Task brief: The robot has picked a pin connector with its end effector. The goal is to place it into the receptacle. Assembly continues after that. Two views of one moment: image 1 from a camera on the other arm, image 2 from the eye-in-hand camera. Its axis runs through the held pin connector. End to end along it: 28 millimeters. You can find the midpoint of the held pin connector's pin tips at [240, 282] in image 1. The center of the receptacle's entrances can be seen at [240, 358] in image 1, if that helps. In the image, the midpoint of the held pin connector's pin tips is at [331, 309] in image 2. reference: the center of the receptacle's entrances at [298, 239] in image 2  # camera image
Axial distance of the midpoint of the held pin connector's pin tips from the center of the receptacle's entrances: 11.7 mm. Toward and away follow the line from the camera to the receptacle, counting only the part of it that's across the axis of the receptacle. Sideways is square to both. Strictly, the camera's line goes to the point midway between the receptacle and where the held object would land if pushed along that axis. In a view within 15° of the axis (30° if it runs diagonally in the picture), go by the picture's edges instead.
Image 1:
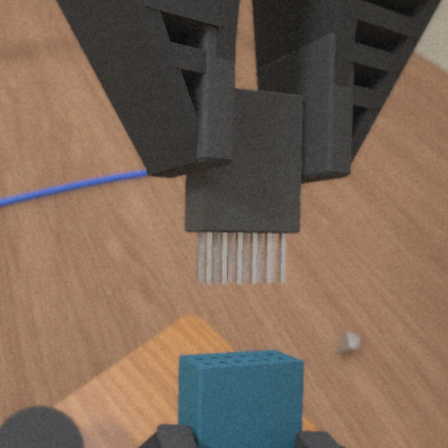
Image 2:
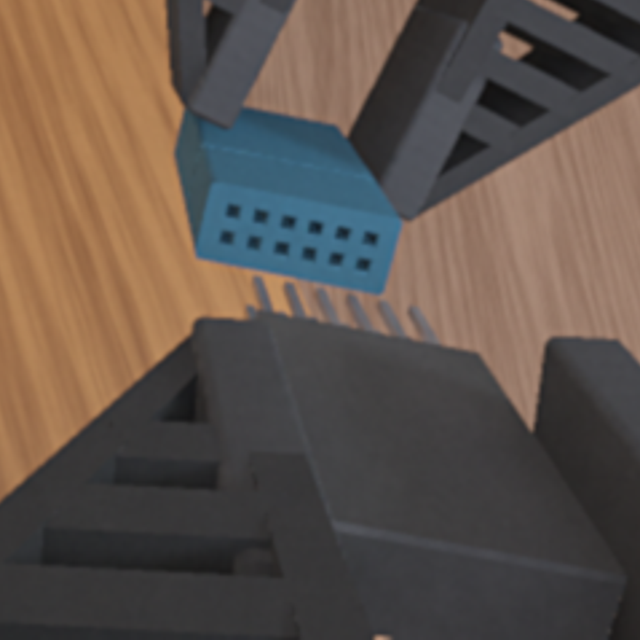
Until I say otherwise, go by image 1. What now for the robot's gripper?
It's lined up and straight, so push it straight in.

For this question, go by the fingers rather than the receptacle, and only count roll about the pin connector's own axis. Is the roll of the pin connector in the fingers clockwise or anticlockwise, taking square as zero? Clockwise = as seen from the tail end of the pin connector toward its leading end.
clockwise
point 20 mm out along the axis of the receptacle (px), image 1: [243, 229]
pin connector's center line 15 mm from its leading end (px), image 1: [242, 185]
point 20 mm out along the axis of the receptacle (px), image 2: [355, 370]
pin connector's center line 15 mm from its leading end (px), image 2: [387, 433]
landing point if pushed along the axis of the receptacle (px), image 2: [300, 240]
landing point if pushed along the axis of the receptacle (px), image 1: [238, 358]
